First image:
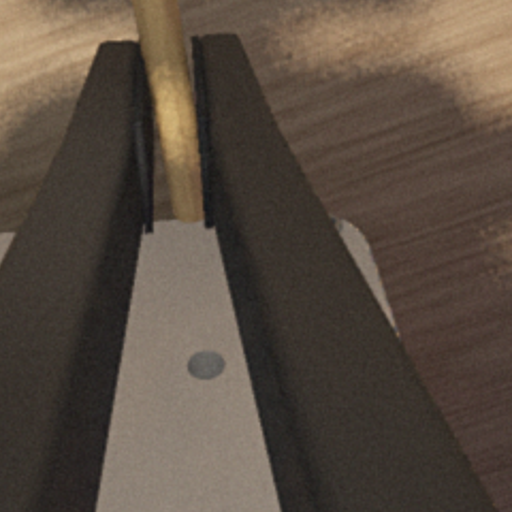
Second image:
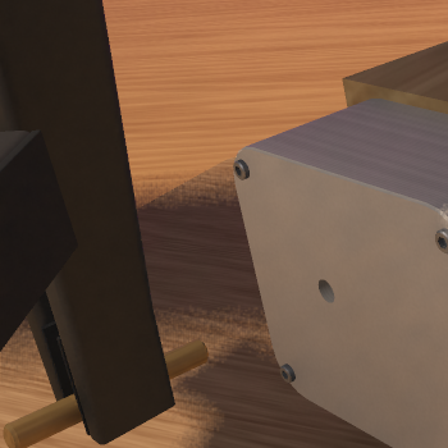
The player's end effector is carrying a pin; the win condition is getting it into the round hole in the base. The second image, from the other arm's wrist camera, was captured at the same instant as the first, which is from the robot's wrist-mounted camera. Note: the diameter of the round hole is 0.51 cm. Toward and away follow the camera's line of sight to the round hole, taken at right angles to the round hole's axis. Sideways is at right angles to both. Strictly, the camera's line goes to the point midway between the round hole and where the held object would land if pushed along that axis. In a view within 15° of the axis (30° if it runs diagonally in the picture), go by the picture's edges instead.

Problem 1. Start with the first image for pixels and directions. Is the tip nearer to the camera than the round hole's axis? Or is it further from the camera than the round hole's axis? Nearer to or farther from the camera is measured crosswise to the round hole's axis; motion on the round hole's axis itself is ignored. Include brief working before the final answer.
The first image: tip at (192, 212), round hole at (206, 364)
The second image: tip at (202, 350), round hole at (326, 291)
Let g be the gap along the axis, d the offset away from the first image's camera, and s the offset to the right in the first image
s ≈ -0.3 mm
In the first image it looks 17.1 mm out along the axis: 0.69 g + 0.72 d = 17.1
In the second image it looks -1.1 mm across the axis (down is positive): 0.87 d - 0.5 s = -1.1
Solving: g = 26.3 mm, d = -1.4 mm
=> Nearer
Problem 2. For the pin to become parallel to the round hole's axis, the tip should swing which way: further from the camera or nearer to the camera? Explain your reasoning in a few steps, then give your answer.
Tip at (192, 212)
20 mm back along its center line: (167, 73)
If it were straight, that would be at (181, 62)
The difference has a component of 9.0 px nearer to the camera
At about 4.23 px/mm, that's 9.0 / 4.23 = 2.1 mm
Its rear end leans asin(2.1 / 20) = 6° that way, so its tip points further from the camera
=> Nearer
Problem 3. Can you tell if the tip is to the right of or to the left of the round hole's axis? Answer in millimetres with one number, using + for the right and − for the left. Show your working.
Tip at (192, 212), round hole at (206, 364)
Gap along the axis ≈ 26.3 mm
Pushed straight in, it lands at (204, 373)
Its miss has a component of 2.1 px to the left
Scale that way ≈ 7.52 px/mm
Offset = 2.1 / 7.52 = 0.3 mm
=> -0.3
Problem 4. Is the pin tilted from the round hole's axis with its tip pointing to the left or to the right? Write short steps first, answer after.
Tip at (192, 212)
20 mm back along its center line: (167, 73)
If it were straight, that would be at (181, 62)
The difference has a component of 14.5 px to the left
At about 9.32 px/mm, that's 14.5 / 9.32 = 1.6 mm
Its rear end leans asin(1.6 / 20) = 5° that way, so its tip points to the right
=> Right
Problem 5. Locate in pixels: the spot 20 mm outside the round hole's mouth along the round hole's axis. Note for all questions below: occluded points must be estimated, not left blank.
(197, 246)
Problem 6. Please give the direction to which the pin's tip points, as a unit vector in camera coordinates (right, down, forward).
[0.11, 0.84, 0.53]
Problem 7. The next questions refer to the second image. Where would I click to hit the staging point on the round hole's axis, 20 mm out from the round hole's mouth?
(235, 339)
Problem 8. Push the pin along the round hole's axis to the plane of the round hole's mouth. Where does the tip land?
(325, 285)
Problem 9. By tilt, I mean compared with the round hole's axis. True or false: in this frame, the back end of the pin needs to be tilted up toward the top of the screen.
False
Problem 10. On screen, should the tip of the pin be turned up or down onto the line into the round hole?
up
